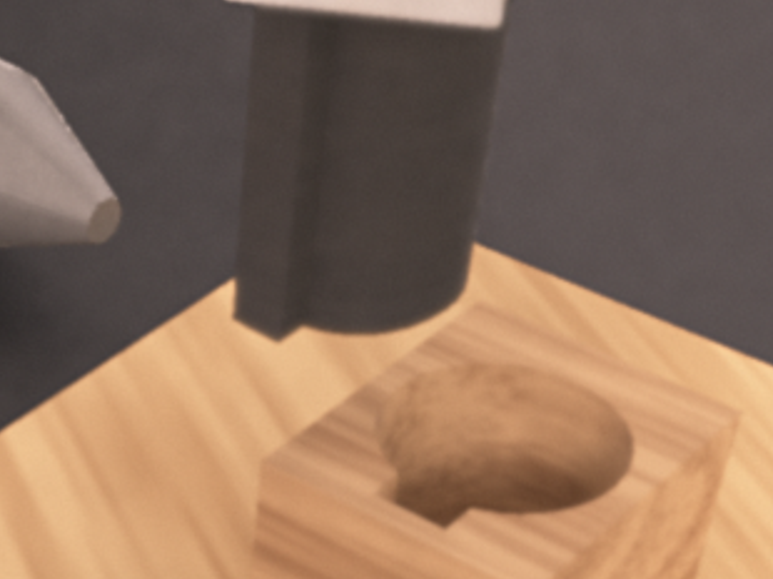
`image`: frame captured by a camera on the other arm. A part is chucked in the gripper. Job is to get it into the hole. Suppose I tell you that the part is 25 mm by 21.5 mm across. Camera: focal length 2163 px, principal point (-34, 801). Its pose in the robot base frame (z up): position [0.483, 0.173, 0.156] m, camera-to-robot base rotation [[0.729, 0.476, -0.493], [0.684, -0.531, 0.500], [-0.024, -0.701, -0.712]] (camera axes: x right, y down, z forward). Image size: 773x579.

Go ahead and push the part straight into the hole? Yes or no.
No. Shift the part 16.2 mm to the right and 7.3 mm nearer to the camera. Then slide it straight in.
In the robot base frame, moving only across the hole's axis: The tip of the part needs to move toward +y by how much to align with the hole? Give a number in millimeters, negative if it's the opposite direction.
1.8
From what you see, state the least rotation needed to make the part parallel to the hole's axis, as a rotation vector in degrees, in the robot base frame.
[0, 0, 0]
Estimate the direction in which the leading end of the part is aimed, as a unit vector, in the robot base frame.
[0.00, 0.00, -1.00]
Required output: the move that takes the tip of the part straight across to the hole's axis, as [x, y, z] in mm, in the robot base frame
[17.7, 1.8, 0.0]
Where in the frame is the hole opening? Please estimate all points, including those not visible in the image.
(503, 435)
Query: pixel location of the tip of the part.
(350, 278)
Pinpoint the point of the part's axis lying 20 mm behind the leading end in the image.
(373, 79)
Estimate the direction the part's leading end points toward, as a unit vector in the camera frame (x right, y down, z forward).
[0.02, 0.70, 0.71]
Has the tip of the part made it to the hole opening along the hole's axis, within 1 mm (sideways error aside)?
No
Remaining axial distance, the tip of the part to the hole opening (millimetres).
10.5 mm
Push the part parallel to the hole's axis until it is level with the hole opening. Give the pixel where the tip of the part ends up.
(339, 373)
